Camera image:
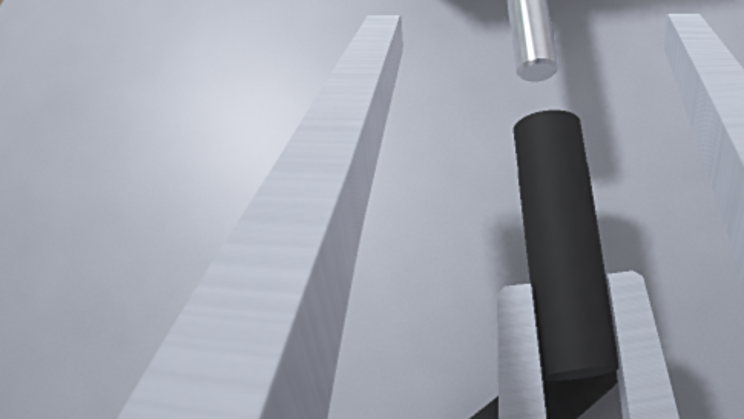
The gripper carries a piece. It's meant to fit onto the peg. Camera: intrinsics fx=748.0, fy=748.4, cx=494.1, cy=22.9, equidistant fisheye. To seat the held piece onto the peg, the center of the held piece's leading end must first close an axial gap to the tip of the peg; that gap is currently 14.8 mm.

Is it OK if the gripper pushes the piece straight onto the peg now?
Yes. It's lined up and straight, so push it straight on.
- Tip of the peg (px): x=537, y=72
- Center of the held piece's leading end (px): x=546, y=125
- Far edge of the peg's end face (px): x=539, y=81
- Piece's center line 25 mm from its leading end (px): x=560, y=223
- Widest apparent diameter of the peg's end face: 35 px
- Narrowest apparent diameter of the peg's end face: 18 px
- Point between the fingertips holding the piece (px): x=568, y=283
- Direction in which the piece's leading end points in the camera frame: [-0.09, -0.82, 0.57]
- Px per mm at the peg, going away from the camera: 2.0
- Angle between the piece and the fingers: 0 degrees
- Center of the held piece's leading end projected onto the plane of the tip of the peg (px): x=539, y=72
